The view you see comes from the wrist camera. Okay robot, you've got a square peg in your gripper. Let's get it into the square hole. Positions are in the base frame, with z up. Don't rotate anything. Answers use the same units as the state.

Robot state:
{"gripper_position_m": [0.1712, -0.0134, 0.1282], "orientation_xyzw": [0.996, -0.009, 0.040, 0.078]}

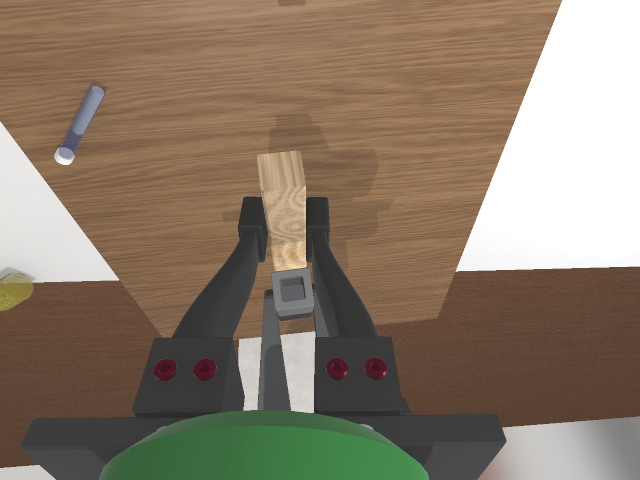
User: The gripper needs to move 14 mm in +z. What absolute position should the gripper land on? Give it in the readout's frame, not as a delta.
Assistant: [0.1712, -0.0134, 0.1422]
